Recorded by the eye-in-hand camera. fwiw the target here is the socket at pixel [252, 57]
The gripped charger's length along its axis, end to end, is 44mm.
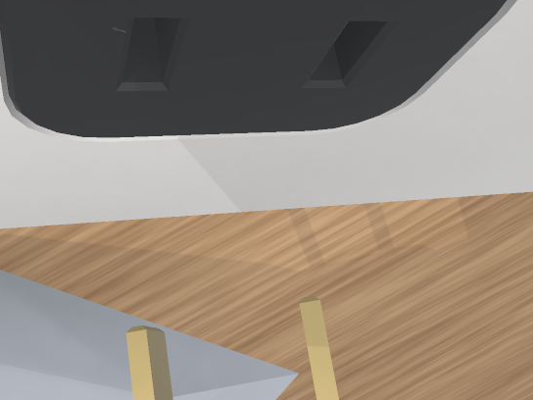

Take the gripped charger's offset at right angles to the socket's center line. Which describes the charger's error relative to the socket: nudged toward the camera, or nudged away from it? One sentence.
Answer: It's nudged away from the camera.
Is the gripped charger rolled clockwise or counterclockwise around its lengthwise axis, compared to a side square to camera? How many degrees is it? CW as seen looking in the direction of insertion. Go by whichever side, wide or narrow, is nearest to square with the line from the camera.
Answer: counterclockwise, 6 degrees
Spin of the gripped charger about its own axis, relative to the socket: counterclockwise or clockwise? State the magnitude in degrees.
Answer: counterclockwise, 21 degrees
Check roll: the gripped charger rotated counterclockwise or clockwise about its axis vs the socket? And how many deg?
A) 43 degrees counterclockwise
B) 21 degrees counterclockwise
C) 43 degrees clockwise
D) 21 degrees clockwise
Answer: B
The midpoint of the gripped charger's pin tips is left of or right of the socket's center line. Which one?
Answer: left
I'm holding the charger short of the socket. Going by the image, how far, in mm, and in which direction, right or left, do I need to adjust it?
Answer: 4 mm, right
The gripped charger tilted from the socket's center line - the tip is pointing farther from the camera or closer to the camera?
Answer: closer
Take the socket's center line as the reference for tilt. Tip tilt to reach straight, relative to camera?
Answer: 4° away from the camera.
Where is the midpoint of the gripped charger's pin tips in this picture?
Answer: (226, 313)
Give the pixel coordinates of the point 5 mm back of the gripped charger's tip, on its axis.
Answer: (237, 381)
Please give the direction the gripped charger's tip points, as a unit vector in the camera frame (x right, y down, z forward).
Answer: [-0.16, -0.95, 0.26]
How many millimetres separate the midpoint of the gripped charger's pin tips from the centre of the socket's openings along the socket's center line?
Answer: 13 mm
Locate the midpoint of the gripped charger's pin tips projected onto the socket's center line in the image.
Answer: (289, 263)
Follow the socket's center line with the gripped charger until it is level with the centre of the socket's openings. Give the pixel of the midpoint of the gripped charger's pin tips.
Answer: (204, 156)
